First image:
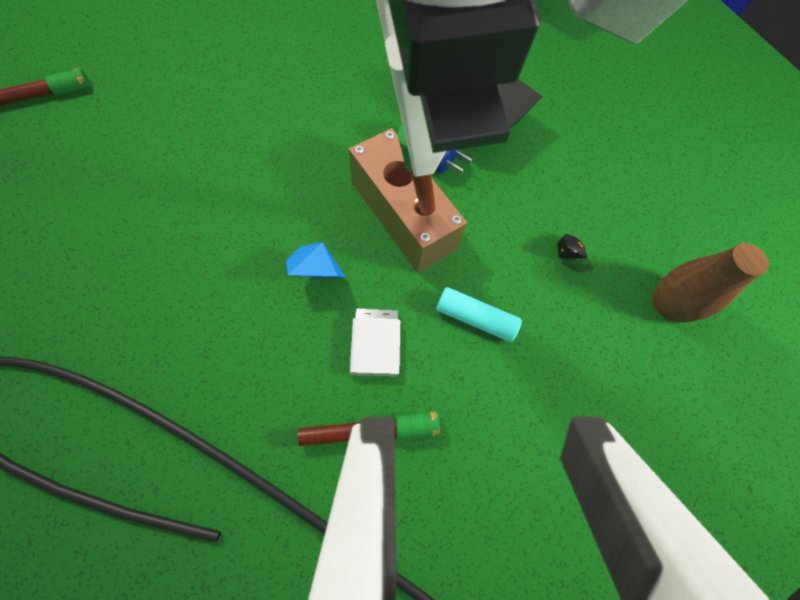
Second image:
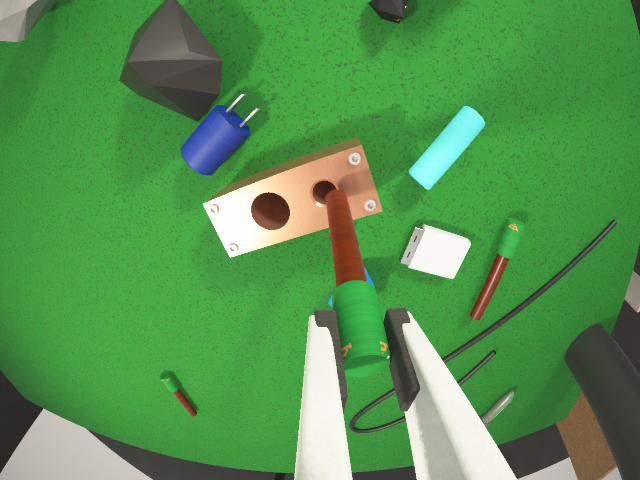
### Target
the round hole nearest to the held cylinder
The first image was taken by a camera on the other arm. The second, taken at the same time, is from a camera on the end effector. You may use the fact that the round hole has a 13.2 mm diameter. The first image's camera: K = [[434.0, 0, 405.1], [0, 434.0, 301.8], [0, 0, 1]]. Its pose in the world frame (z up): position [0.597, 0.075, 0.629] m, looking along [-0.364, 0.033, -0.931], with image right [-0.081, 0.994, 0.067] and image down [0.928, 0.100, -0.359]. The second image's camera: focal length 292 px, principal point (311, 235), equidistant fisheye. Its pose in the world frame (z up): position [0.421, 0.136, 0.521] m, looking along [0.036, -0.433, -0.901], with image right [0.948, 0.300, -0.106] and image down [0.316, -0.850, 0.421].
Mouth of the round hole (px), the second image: (324, 193)
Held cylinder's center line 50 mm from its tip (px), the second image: (349, 271)
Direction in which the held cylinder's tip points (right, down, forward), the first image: [0.13, 0.18, 0.97]
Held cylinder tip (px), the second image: (336, 198)
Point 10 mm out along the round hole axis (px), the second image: (323, 199)
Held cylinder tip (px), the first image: (427, 207)
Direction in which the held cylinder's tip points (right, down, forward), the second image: [-0.03, -0.62, 0.79]
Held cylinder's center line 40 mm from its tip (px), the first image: (422, 179)
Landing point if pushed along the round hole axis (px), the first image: (426, 214)
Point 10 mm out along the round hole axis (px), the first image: (425, 198)
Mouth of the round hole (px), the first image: (424, 206)
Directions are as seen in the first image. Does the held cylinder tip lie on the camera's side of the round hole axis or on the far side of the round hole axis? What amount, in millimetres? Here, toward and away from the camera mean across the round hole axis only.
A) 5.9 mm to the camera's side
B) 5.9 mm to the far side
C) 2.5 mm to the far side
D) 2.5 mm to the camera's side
A
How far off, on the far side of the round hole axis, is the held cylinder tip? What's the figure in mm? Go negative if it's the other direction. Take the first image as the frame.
-5.9
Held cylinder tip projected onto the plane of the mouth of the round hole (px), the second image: (336, 193)
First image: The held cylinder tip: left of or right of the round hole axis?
Right
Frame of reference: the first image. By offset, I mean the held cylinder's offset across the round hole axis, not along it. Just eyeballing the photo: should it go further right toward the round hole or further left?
It should go further left.
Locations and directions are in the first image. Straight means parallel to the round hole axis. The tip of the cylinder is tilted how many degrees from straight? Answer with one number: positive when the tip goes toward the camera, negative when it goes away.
-12.3°
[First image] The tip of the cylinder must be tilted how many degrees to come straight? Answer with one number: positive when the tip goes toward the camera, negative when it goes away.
+12.3°
